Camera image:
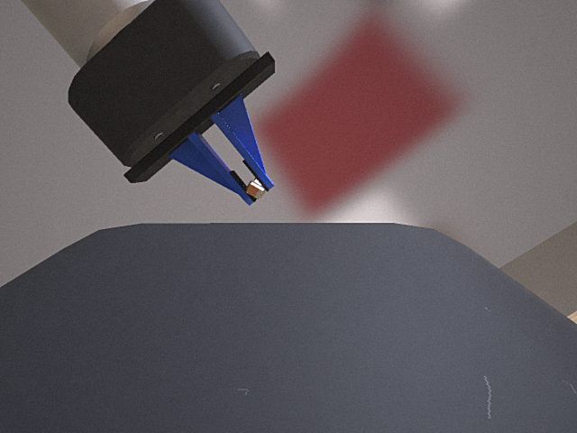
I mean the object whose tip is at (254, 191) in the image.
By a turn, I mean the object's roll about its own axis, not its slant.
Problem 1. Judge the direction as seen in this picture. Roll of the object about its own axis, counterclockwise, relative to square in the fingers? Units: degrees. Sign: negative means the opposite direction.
20
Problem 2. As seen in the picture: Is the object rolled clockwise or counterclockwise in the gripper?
Counterclockwise
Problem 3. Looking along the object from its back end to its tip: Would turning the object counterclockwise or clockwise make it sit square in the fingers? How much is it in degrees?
20° counterclockwise
